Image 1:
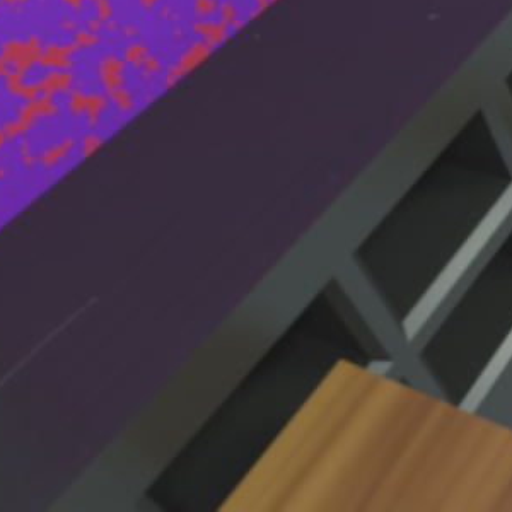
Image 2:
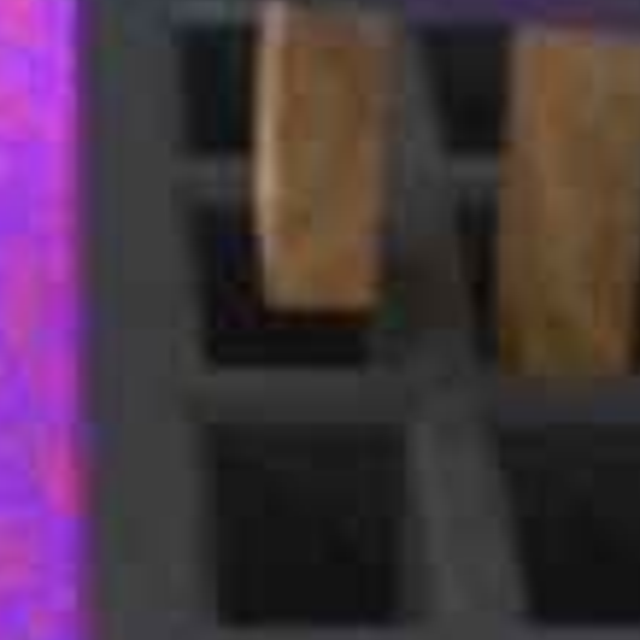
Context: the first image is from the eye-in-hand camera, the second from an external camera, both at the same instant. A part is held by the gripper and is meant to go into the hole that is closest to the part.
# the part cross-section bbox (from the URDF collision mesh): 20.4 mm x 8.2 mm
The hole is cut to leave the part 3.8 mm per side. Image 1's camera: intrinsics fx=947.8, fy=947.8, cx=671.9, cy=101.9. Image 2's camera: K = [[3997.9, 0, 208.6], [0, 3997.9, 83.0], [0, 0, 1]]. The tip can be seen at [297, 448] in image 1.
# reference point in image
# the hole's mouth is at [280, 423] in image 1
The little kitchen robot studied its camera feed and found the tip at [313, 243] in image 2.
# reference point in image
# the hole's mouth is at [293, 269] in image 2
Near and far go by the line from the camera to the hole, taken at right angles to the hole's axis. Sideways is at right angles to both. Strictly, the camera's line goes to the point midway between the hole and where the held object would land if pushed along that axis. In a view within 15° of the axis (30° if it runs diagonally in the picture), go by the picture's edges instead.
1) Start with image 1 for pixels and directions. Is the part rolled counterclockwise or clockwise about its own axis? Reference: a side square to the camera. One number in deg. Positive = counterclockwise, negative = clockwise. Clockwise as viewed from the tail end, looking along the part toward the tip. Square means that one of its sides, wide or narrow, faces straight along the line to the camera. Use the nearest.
-13
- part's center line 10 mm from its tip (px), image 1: [357, 478]
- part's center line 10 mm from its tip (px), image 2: [318, 135]
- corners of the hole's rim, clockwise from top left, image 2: [191, 185], [376, 186], [402, 359], [203, 359]
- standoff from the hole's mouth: 3 mm
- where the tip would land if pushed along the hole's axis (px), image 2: [311, 278]
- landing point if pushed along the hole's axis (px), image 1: [278, 439]
